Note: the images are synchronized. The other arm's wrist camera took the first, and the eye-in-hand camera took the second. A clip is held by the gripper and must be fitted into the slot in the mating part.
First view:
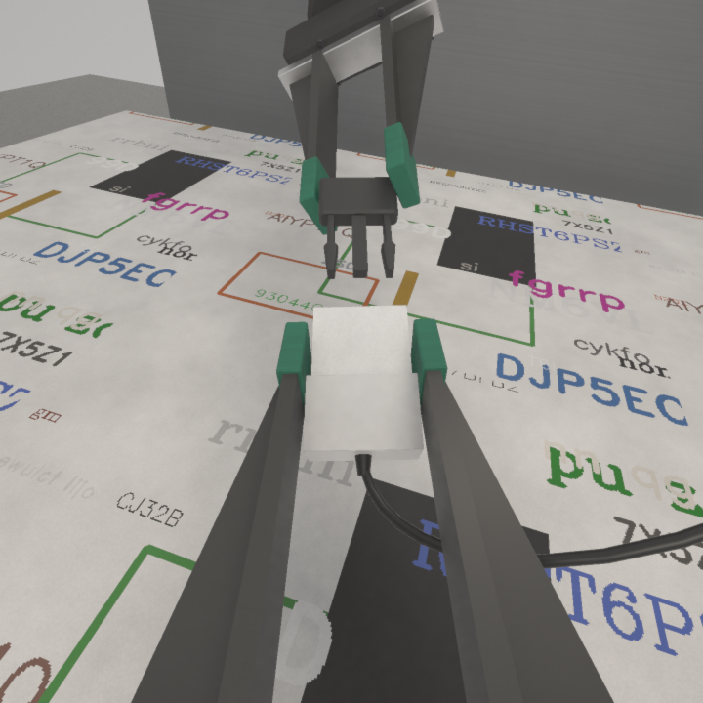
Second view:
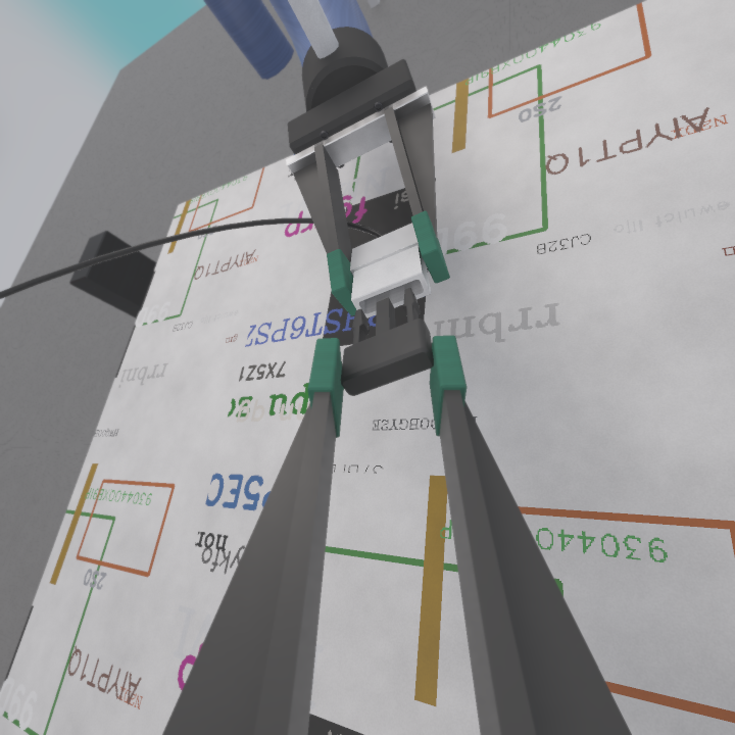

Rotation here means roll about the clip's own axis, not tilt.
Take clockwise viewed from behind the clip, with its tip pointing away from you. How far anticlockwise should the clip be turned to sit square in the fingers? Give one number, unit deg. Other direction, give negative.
-24
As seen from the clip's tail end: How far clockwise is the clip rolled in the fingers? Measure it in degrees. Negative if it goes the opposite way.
-24
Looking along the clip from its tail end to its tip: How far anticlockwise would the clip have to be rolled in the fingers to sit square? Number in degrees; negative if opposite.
-24
